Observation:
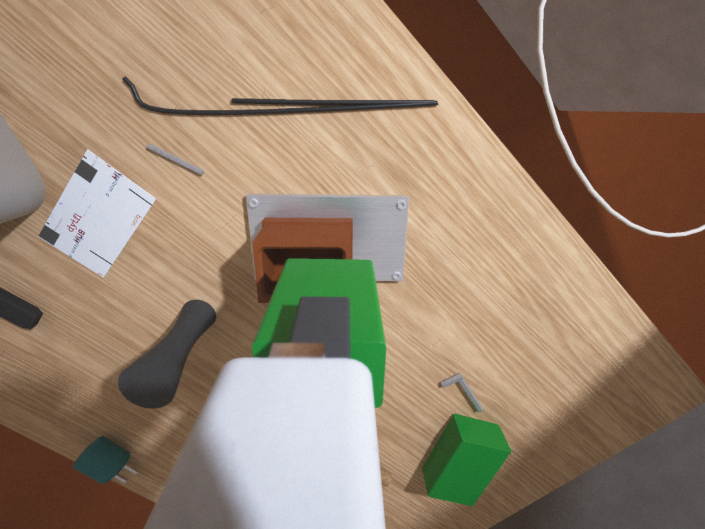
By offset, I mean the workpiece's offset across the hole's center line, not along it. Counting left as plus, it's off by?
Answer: -18 mm
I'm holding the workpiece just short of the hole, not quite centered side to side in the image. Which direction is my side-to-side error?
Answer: Rightward.
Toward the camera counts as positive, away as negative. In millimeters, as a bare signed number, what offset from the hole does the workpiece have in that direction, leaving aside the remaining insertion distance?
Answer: 6
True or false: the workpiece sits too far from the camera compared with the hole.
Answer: False
